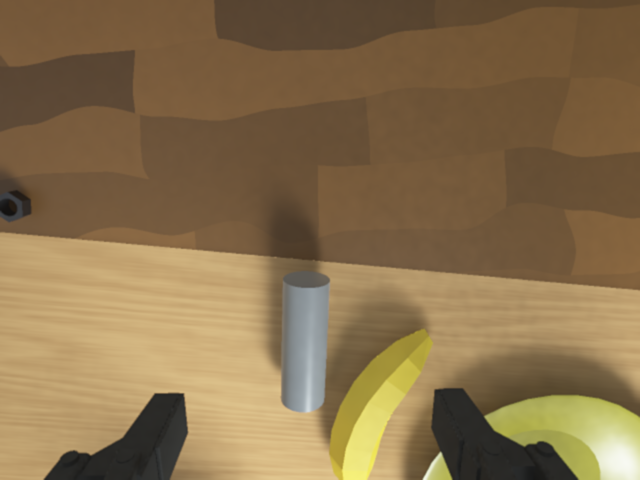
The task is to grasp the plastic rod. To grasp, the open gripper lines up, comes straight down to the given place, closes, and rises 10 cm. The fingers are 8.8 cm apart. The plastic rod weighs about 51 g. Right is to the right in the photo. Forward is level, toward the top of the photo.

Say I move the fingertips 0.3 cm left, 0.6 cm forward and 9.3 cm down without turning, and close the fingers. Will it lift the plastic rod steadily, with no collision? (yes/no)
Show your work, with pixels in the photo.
Open fingertips: (227, 294) and (380, 292)
Their height above the table: 3.3 cm
Way in: clear.
Between the pads: nothing. They close 0.3 cm short of it.
Answer: no
